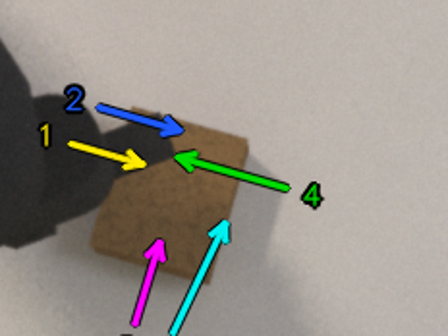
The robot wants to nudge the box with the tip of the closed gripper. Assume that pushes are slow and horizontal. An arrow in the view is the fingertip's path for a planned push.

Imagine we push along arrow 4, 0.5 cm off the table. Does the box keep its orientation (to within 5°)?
No
